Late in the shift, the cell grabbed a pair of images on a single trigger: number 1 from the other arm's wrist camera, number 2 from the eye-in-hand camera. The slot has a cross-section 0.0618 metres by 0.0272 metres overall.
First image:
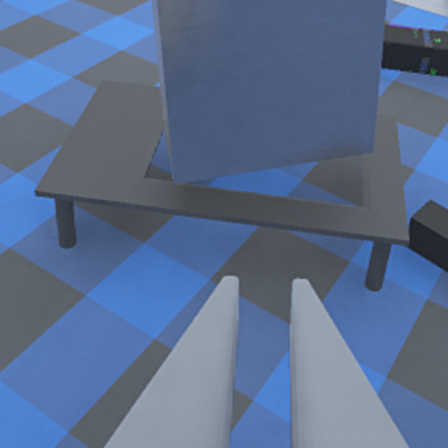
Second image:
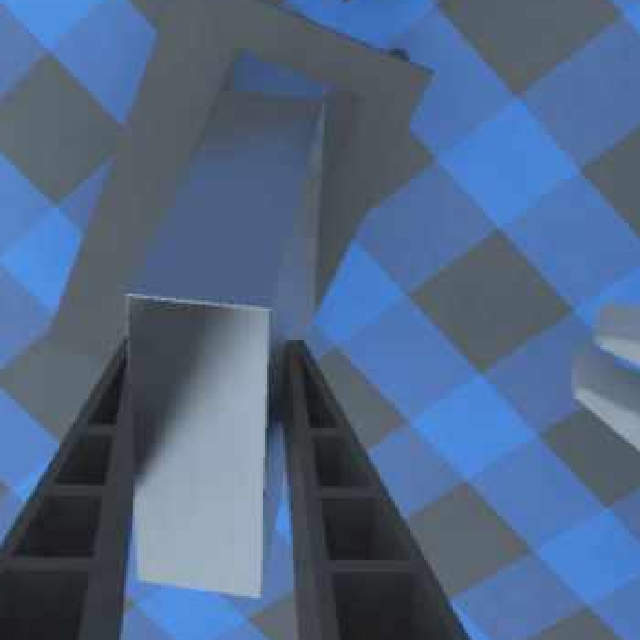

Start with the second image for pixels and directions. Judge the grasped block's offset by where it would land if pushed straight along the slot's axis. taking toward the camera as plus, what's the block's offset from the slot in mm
+2 mm

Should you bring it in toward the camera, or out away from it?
Out away from it

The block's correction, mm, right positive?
-6 mm

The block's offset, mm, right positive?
6 mm

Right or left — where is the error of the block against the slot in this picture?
Right

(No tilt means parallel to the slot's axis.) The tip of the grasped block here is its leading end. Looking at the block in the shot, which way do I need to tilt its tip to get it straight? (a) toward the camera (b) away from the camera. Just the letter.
b

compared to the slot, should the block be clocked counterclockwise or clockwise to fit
clockwise

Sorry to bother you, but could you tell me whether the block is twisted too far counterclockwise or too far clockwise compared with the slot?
Counterclockwise
